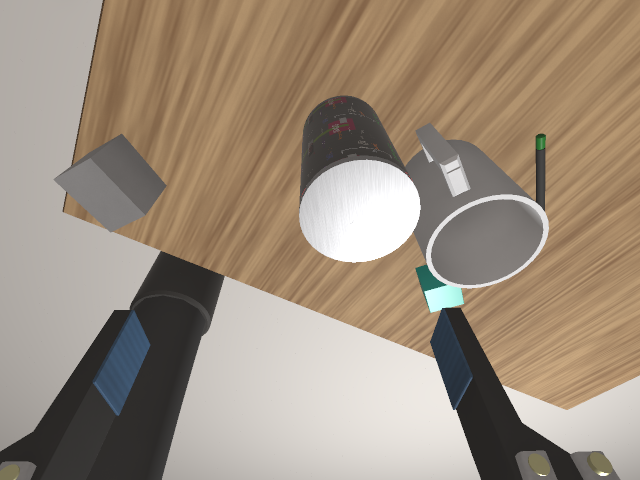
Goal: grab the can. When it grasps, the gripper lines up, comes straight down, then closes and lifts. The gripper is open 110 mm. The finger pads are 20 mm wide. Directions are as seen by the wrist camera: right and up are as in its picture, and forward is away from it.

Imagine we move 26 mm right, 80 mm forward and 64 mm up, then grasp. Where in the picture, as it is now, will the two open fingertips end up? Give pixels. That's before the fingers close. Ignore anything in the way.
(255, 188) and (432, 189)

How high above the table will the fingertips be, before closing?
92 mm

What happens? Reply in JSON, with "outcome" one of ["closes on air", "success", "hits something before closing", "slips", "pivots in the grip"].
{"outcome": "success"}
